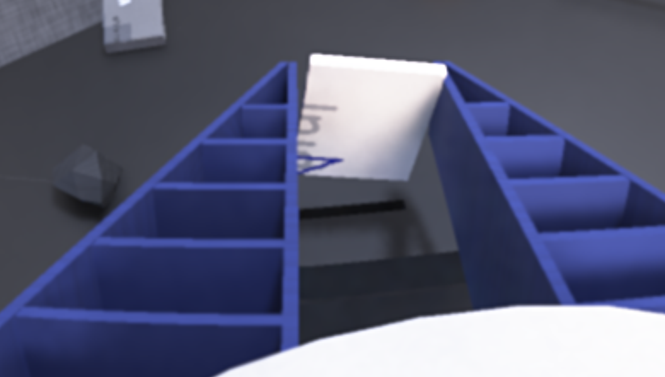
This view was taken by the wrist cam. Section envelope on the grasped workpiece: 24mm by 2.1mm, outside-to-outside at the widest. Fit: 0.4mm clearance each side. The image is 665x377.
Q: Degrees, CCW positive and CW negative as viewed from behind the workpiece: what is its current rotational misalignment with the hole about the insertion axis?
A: -5°

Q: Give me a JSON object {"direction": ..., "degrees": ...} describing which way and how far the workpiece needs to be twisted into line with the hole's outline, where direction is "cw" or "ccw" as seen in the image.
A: {"direction": "ccw", "degrees": 5}

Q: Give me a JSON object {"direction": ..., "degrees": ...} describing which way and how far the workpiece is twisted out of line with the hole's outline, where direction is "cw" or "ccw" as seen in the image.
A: {"direction": "cw", "degrees": 5}

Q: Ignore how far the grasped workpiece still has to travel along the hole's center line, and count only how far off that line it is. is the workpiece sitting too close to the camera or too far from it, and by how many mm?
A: too far from the camera, 1.1 mm

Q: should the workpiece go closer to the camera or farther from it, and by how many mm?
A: closer to the camera, 1.1 mm

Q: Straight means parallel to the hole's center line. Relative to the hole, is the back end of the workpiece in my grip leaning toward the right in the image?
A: Yes

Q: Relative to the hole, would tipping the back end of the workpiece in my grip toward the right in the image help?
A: No

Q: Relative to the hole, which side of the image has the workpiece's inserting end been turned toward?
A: Left
